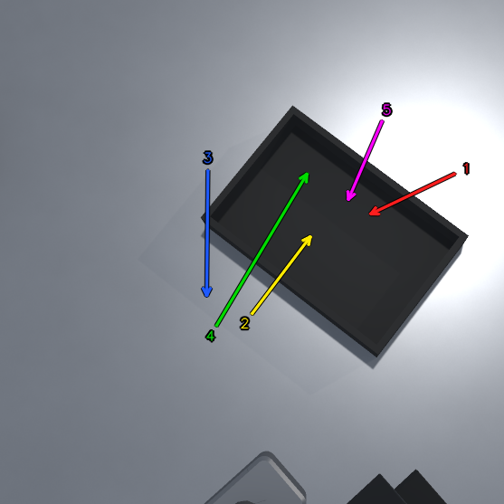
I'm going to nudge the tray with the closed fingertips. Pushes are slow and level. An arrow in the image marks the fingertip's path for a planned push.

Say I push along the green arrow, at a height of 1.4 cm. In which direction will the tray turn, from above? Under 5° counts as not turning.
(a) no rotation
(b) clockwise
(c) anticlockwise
b
